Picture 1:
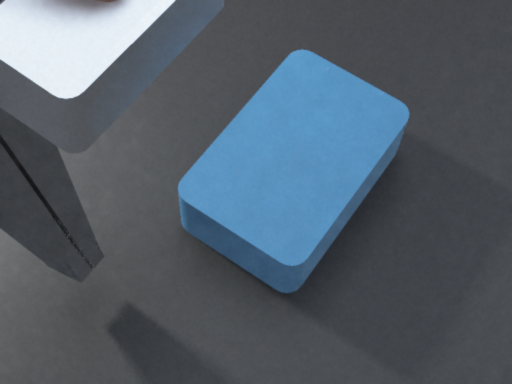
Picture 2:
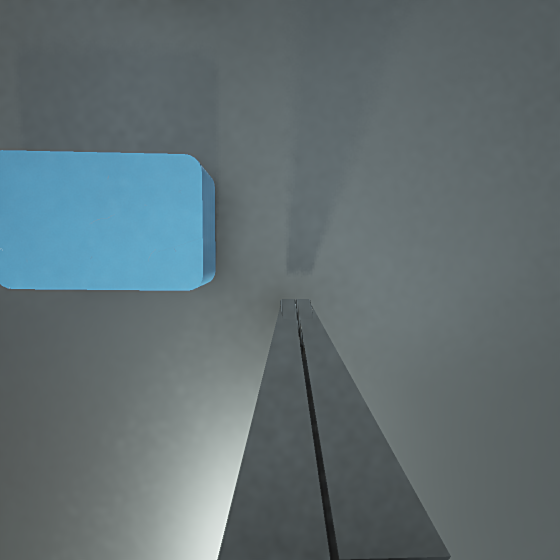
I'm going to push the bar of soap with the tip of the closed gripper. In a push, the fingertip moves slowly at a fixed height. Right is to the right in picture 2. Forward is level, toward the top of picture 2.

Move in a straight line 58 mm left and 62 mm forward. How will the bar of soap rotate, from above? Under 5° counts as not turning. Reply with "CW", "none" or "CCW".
CCW

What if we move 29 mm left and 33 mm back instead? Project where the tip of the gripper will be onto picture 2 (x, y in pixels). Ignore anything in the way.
[233, 385]

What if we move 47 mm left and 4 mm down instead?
[198, 315]

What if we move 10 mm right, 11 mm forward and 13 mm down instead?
[312, 290]
